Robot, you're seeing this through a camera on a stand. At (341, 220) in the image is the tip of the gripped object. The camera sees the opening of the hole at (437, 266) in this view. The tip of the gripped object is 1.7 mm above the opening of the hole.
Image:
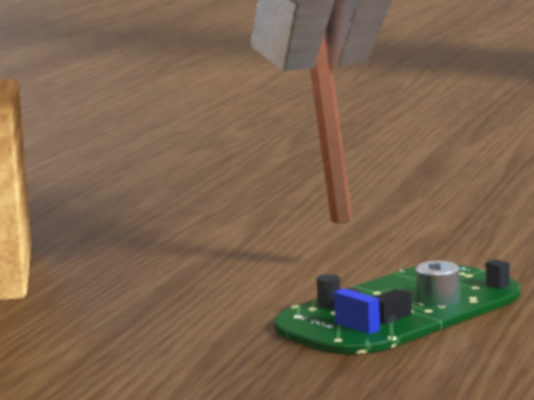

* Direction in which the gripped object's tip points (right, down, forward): [0.14, 0.96, 0.26]
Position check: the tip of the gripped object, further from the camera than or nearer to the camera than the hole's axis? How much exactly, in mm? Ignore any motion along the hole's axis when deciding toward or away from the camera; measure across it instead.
Further, 32.6 mm
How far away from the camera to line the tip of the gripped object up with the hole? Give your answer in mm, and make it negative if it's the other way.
-32.6
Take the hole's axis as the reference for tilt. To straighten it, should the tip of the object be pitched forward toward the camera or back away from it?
The tip should be pitched forward toward the camera.
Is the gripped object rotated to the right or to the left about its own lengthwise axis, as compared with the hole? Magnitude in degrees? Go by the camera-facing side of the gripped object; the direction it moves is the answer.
Hard to tell from this view: somewhere between 10° left and 19° right. A closer look or another angle would help.
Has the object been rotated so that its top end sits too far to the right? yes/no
no
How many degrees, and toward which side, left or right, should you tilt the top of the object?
5 degrees, right
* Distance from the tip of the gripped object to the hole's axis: 38.8 mm
